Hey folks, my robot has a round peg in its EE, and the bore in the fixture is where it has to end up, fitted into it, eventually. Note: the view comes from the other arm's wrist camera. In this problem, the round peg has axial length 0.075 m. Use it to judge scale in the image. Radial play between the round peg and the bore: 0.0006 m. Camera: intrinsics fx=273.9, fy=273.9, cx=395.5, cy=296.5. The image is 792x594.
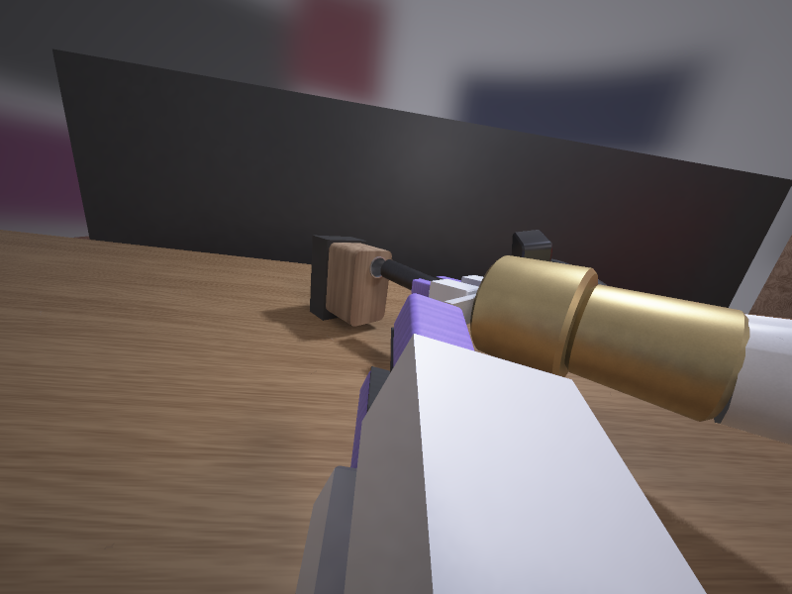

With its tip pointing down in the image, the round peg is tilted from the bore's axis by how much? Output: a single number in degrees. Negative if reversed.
-4

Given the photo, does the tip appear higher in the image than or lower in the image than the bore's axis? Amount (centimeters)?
Higher, 0.20 cm

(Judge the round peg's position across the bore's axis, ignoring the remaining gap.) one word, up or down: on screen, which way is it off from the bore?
up

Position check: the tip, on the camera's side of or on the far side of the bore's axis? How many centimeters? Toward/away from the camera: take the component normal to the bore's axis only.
Camera's side, 0.06 cm

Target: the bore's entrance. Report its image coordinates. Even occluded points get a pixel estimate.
(379, 267)

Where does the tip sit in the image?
(387, 268)

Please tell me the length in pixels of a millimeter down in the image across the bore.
0.9

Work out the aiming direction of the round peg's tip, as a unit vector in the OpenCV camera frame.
[-0.73, -0.38, 0.57]

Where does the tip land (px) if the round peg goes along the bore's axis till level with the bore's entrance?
(379, 265)
